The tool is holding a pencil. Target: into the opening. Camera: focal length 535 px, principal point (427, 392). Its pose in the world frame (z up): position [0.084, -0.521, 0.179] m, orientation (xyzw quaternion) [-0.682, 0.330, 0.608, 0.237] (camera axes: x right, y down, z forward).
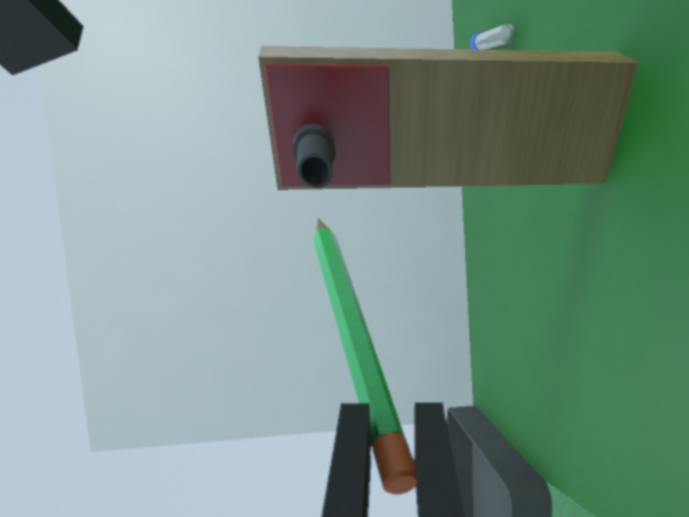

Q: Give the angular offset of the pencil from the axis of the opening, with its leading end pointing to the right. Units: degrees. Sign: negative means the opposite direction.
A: -7
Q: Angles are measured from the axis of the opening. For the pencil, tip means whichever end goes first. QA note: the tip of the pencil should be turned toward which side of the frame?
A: Right
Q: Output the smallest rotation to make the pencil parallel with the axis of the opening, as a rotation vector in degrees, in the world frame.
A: [-7, 0, 2]
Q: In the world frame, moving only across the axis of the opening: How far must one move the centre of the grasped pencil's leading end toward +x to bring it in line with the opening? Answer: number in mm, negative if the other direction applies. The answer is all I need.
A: 17
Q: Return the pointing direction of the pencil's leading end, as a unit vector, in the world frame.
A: [0.03, 0.99, 0.13]
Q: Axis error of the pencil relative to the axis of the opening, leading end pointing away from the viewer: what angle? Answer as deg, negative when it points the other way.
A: -2
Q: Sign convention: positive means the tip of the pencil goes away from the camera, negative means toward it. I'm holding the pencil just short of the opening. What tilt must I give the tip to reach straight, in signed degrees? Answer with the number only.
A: 2
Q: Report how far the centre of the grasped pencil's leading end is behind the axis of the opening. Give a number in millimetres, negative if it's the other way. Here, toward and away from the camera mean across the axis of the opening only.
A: 17
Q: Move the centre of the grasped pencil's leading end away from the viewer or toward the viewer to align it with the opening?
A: toward
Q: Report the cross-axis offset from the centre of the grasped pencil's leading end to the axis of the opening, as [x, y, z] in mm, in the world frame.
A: [16.6, 0.0, -0.3]
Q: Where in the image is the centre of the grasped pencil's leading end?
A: (318, 219)
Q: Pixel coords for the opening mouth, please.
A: (315, 171)
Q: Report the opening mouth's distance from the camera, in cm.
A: 23.7 cm
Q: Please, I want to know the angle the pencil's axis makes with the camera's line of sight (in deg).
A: 27°
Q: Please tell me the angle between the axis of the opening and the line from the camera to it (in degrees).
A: 20°
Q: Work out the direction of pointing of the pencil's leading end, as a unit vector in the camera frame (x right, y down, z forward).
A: [-0.28, -0.68, 0.68]
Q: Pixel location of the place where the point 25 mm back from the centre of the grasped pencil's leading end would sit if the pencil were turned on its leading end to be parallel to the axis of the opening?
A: (319, 247)
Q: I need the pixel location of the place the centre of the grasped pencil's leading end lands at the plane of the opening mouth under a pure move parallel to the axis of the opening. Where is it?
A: (318, 211)
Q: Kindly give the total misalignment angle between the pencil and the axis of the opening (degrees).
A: 7°
